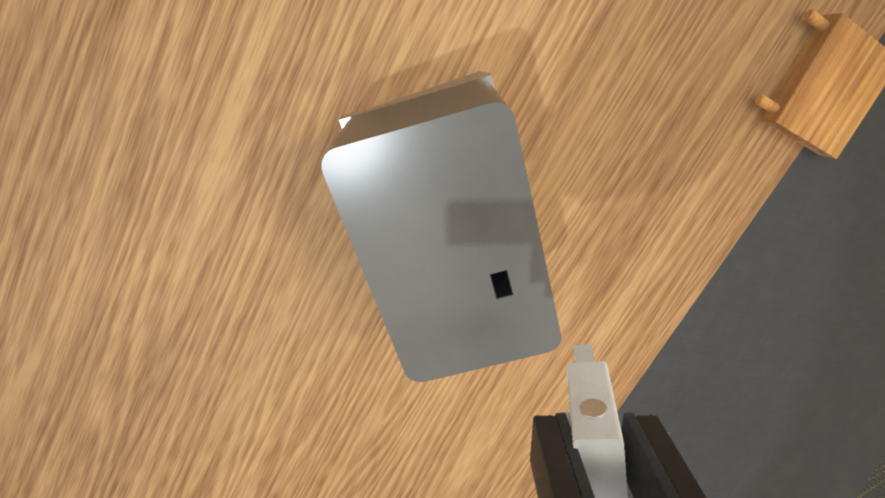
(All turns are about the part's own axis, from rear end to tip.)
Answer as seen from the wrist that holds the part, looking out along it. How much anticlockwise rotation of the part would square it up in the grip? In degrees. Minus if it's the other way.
-11

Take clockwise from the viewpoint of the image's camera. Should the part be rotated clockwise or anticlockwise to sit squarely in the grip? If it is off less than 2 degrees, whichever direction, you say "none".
Clockwise
